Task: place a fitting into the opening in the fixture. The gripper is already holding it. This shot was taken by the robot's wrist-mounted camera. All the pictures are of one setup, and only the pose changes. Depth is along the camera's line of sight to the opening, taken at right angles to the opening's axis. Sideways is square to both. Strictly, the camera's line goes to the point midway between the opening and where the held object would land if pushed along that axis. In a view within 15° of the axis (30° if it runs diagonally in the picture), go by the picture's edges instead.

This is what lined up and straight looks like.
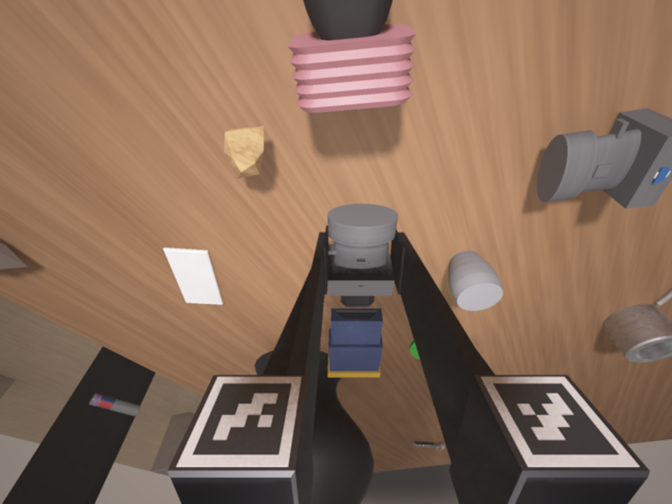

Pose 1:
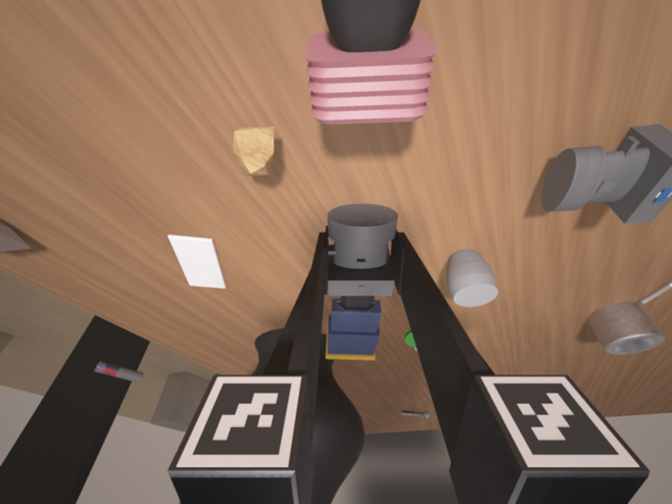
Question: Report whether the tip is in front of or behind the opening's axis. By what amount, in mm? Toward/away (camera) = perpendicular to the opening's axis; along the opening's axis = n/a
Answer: 6.6 mm in front
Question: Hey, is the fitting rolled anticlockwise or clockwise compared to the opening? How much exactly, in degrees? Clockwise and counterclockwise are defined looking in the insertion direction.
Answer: 0.8° anticlockwise
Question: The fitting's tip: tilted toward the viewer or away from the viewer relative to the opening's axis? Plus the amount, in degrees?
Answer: 5.5° toward
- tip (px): [357, 305]

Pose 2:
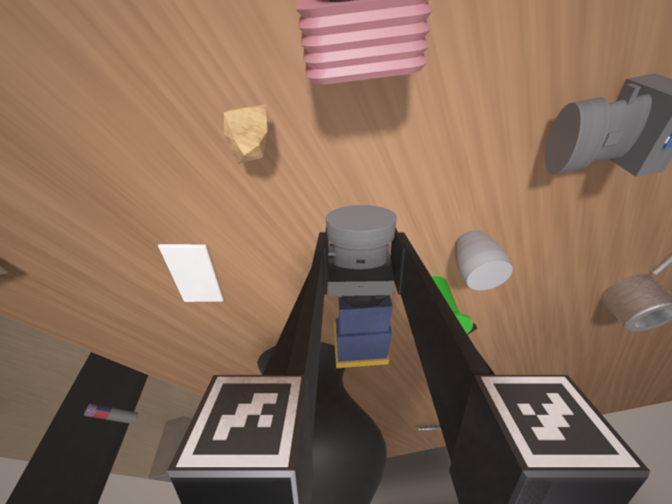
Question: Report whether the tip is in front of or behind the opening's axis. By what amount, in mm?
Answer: 0.7 mm in front
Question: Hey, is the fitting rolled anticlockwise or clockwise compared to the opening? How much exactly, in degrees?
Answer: 4.1° clockwise
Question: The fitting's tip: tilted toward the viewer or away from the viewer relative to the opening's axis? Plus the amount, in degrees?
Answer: 2.1° away
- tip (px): [358, 302]

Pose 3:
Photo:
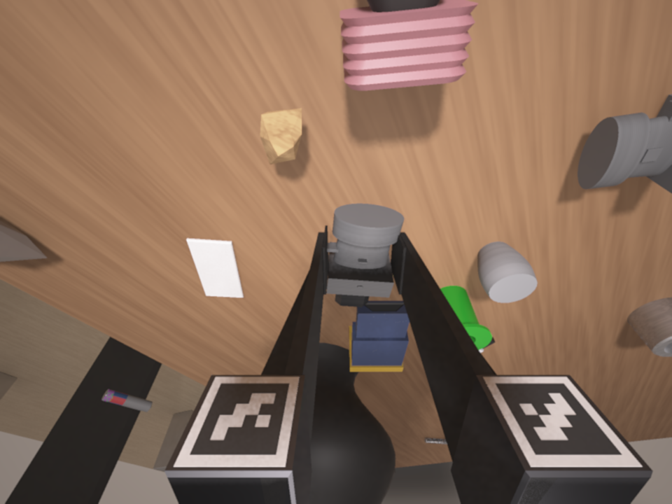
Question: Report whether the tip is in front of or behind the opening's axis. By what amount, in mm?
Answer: 3.1 mm in front
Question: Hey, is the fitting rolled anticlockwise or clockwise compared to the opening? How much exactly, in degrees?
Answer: 0.0°
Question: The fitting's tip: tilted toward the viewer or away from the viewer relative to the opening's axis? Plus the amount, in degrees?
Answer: 0.9° toward
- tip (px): [351, 304]

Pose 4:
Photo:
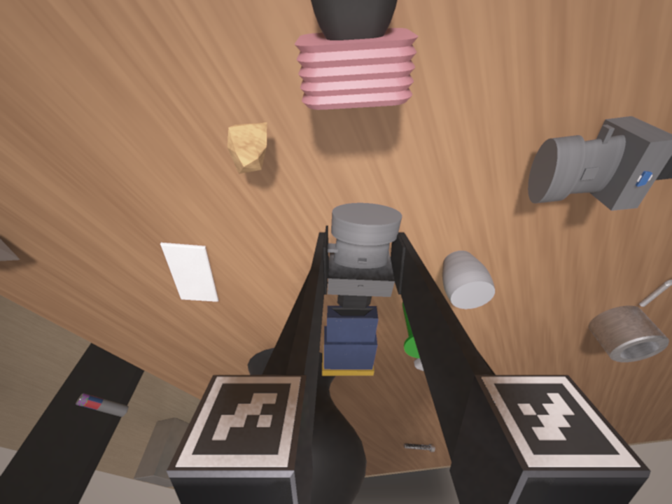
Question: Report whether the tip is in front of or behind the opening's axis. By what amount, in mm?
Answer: 3.9 mm in front
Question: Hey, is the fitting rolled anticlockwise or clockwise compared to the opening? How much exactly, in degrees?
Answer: 0.6° clockwise
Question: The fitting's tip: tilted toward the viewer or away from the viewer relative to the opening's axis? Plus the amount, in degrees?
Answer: 1.2° toward
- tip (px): [353, 306]

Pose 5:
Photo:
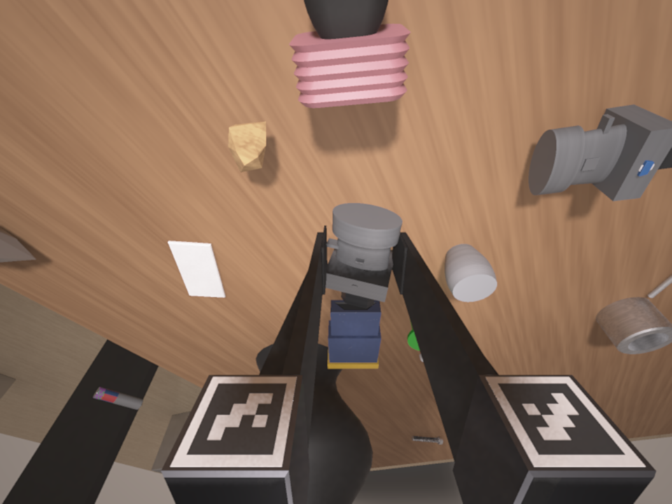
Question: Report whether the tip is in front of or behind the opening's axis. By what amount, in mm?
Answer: 5.7 mm in front
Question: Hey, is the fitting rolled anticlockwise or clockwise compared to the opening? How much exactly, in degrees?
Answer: 15.6° clockwise
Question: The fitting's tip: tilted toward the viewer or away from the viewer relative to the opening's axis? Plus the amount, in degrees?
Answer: 1.1° away
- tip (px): [356, 303]

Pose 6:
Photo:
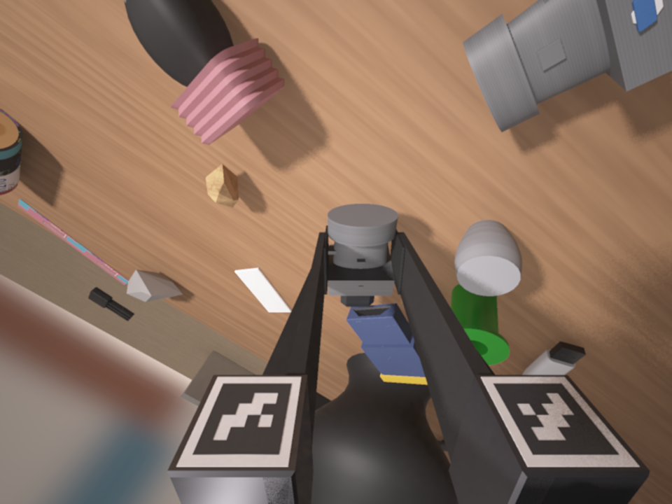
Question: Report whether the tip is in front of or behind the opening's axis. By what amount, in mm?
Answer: 3.2 mm behind
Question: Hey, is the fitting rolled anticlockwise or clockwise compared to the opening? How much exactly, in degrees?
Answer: 18.7° anticlockwise
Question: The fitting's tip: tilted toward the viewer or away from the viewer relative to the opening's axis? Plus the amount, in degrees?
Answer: 19.8° away
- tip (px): [357, 305]

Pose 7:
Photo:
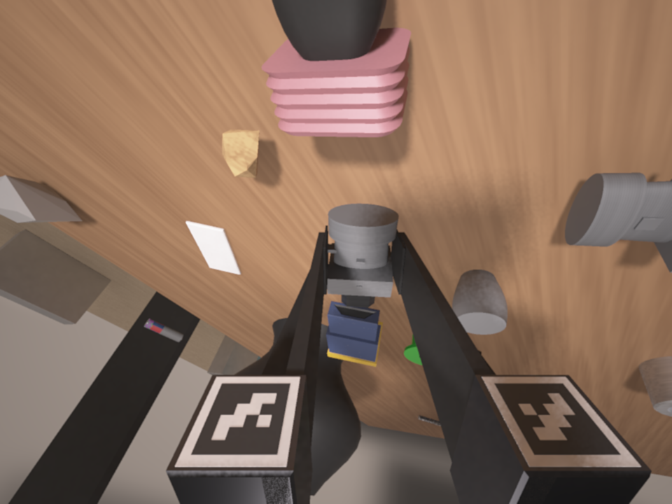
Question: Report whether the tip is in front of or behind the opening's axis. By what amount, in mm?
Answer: 0.7 mm in front
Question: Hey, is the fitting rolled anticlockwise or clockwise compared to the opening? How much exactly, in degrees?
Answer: 9.4° anticlockwise
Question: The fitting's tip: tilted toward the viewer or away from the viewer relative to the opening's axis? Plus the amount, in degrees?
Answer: 9.0° toward
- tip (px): [357, 305]
